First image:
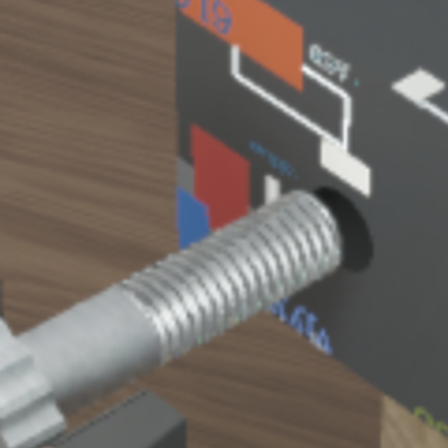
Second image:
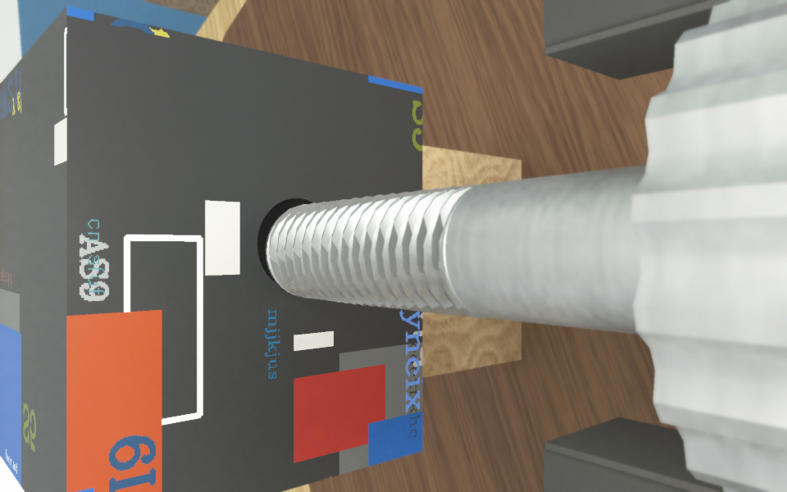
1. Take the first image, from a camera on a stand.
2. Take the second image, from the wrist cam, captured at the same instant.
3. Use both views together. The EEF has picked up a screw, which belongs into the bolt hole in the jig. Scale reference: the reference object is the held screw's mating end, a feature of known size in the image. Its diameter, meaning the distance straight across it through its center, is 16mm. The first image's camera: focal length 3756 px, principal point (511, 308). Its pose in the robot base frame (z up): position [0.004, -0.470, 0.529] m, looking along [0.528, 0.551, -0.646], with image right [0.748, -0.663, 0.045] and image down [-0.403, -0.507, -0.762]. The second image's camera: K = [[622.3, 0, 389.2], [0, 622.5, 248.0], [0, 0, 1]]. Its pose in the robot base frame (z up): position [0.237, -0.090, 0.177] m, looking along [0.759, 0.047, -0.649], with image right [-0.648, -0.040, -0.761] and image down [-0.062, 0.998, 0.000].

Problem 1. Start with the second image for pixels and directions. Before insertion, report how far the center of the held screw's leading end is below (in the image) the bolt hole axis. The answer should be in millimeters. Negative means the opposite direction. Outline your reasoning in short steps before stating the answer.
Leading end at (305, 251), bolt hole at (298, 244)
Gap along the axis ≈ 5.3 mm
Pushed straight in, it lands at (289, 251)
Its miss has a component of 7.1 px down in the image
Scale that way ≈ 5.68 px/mm
Offset = 7.1 / 5.68 = 1.2 mm
Answer: +1.2

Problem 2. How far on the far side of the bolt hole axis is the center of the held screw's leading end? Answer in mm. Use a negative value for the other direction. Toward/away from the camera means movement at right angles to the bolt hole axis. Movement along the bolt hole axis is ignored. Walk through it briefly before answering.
The second image: leading end at (305, 251), bolt hole at (298, 244)
The first image: leading end at (313, 230), bolt hole at (340, 229)
Let g be the gap along the axis, d the offset away from the second image's camera, and s the offset downward in the second image
s ≈ 1.2 mm
In the second image it looks 1.2 mm out along the axis: 0.53 g + 0.85 d - 0.01 s = 1.2
In the first image it looks 4.1 mm out along the axis: 0.84 g + 0.4 d + 0.36 s = 4.1
Solving: g = 5.2 mm, d = -1.8 mm
Answer: -1.8

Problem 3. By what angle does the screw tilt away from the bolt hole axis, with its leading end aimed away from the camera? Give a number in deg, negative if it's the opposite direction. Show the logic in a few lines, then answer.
Leading end at (305, 251)
50 mm back along its center line: (549, 250)
If it were straight, that would be at (559, 253)
The difference has a component of 10.4 px toward the camera
At about 5.53 px/mm, that's 10.4 / 5.53 = 1.9 mm
Its back end leans asin(1.9 / 50) = 2° that way, so its leading end points away from the camera
Answer: +2
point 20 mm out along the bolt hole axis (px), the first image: (254, 279)
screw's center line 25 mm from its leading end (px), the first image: (205, 289)
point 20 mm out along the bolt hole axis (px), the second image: (368, 243)
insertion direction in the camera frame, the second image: [-0.65, 0.00, 0.76]
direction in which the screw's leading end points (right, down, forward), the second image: [-0.62, 0.01, 0.78]
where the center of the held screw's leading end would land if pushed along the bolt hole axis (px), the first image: (335, 217)
